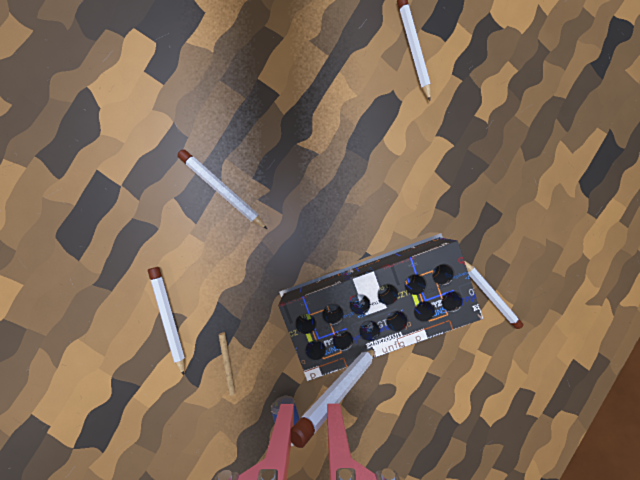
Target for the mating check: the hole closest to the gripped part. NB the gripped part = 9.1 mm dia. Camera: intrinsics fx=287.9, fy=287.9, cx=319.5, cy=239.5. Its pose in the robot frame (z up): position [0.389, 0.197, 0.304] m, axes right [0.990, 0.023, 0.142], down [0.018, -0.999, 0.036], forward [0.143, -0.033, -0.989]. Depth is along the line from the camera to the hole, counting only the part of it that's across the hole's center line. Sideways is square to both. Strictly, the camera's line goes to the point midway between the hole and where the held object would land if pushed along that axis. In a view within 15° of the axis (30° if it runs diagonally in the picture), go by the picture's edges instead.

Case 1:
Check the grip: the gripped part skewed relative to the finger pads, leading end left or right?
Right
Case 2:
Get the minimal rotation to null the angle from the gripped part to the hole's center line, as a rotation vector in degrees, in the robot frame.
[-2, 31, 1]
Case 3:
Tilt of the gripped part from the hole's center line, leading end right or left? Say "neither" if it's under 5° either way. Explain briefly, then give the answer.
Leading end at [373, 349]
50 mm back along its center line: [342, 385]
If it were straight, that would be at [391, 391]
The difference has a component of 43.1 px left
At about 1.77 px/mm, that's 43.1 / 1.77 = 24.4 mm
Its rear end leans asin(24.4 / 50) = 29° that way, so its leading end points right
Answer: Right
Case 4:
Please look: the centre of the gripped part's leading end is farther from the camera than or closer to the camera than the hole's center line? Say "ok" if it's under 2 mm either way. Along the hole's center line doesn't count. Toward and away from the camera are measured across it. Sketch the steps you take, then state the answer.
Leading end at [373, 349], hole at [370, 331]
Gap along the axis ≈ 21.8 mm
Pushed straight in, it lands at [368, 336]
Its miss has a component of 4.4 px farther from the camera
Scale that way ≈ 1.21 px/mm
Offset = 4.4 / 1.21 = 3.6 mm
Answer: Farther
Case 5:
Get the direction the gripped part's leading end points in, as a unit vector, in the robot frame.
[0.63, 0.07, -0.77]
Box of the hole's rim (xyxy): [359, 321, 380, 341]
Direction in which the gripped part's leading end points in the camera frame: [0.52, -0.09, 0.85]
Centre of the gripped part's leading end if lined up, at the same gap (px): [375, 343]
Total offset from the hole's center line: 4.5 mm
